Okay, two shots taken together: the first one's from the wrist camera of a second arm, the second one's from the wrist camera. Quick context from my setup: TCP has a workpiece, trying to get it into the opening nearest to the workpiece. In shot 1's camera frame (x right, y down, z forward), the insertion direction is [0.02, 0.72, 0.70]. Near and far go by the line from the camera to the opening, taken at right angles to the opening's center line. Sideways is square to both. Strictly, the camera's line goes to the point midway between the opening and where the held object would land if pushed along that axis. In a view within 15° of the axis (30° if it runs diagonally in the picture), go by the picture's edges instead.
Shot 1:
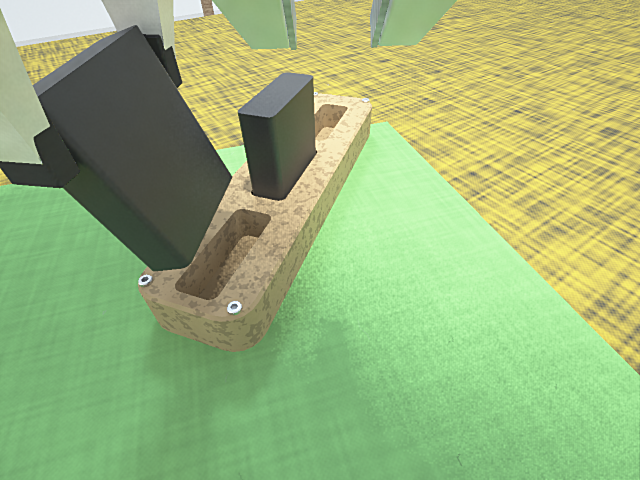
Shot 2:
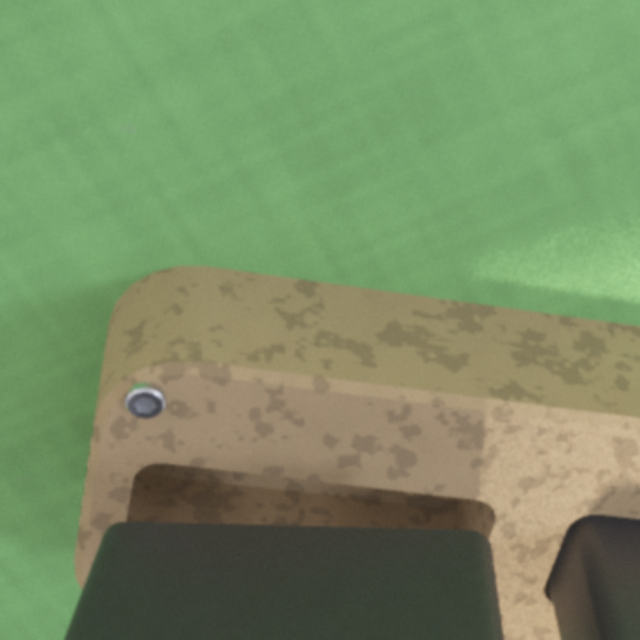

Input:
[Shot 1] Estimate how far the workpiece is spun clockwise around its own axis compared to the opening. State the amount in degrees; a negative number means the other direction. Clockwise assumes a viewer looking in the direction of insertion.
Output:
-11

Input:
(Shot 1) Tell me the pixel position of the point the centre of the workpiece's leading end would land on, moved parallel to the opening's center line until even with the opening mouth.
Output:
(207, 250)

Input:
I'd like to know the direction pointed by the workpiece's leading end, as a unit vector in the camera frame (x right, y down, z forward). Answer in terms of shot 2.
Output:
[0.03, -0.27, 0.96]

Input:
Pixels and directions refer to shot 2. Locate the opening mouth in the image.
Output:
(309, 530)

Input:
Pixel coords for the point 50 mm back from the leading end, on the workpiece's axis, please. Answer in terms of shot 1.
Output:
(82, 77)

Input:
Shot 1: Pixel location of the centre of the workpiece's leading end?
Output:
(195, 218)

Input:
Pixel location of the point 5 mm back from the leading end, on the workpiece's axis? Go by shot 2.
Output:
(293, 609)

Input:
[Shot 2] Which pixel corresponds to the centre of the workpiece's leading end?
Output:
(296, 585)

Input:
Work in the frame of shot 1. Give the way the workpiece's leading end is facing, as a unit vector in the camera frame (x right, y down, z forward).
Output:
[0.32, 0.66, 0.68]

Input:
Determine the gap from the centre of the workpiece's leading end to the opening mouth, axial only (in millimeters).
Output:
15.8 mm

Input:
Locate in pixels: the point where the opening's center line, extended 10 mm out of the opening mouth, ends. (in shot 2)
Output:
(312, 591)

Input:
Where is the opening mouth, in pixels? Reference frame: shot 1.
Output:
(227, 248)

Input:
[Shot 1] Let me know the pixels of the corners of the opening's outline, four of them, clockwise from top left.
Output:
(237, 207), (274, 215), (214, 302), (170, 289)

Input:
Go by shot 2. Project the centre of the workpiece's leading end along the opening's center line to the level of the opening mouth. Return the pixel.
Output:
(294, 488)

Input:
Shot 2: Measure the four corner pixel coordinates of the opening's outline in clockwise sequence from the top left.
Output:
(136, 459), (502, 502), (468, 595), (119, 558)
